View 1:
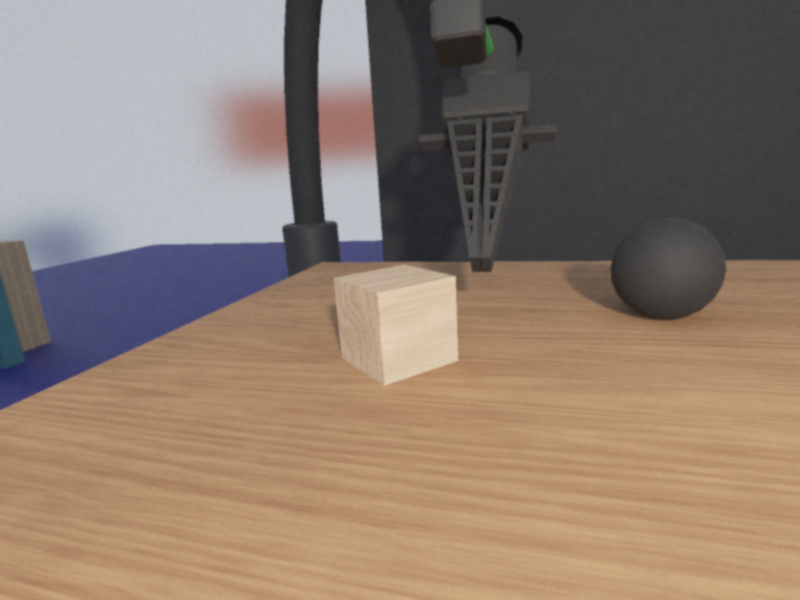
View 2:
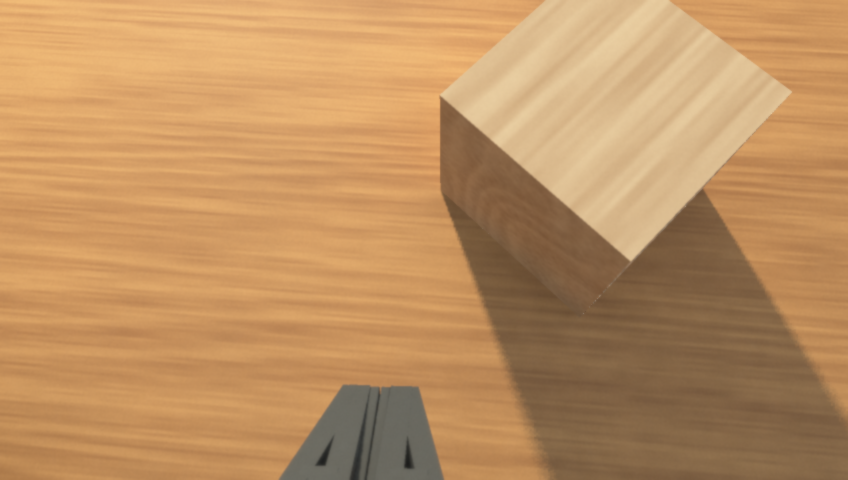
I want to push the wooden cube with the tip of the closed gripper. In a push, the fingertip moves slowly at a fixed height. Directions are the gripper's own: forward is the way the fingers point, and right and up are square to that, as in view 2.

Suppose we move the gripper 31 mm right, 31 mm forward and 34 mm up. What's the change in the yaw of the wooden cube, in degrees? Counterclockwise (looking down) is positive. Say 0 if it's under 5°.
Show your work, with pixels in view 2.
The push goes from (381, 429) to (561, 177).
In view 2, it goes mostly up.
The center of mass is at (589, 148). Projected to the push's height, it's at (606, 111).
The push's line passes through the center of mass.
Pushing up, through the center of mass, slides it with almost no turn.
Answer: 0

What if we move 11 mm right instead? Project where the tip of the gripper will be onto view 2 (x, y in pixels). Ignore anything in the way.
(450, 431)
